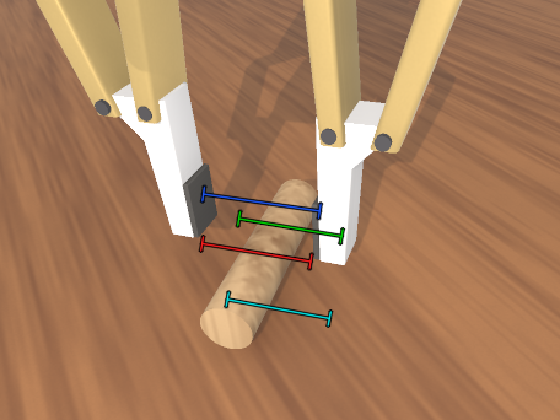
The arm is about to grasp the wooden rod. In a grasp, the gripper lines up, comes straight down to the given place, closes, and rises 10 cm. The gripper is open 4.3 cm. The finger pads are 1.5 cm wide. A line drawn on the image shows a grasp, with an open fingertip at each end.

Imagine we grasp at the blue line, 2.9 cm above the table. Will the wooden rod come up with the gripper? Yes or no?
No
